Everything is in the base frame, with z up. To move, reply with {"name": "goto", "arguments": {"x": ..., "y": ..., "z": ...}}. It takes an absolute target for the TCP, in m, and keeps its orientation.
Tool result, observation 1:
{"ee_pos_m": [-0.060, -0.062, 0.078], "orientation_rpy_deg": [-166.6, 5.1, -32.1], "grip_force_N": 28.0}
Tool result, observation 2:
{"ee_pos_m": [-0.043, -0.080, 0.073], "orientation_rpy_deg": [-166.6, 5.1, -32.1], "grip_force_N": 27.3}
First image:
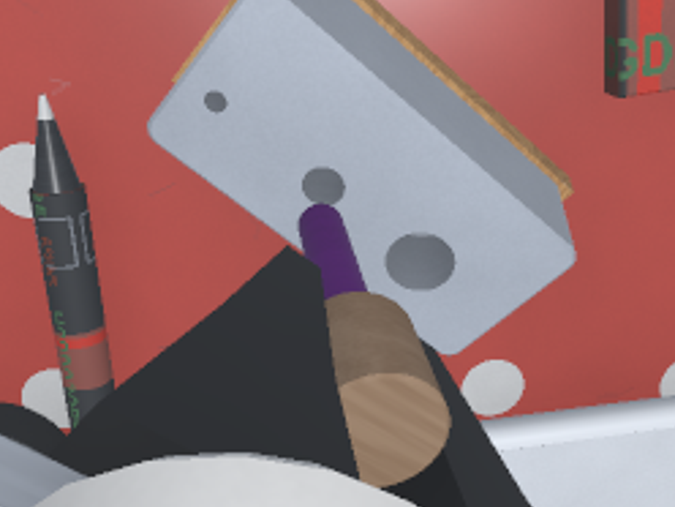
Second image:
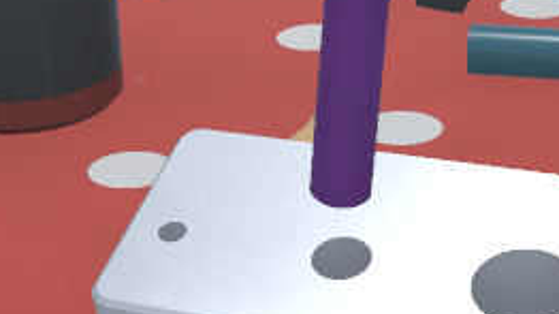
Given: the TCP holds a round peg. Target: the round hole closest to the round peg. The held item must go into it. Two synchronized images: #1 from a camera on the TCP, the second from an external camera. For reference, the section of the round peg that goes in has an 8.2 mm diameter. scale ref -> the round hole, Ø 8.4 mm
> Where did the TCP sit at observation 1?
[-0.060, -0.062, 0.078]
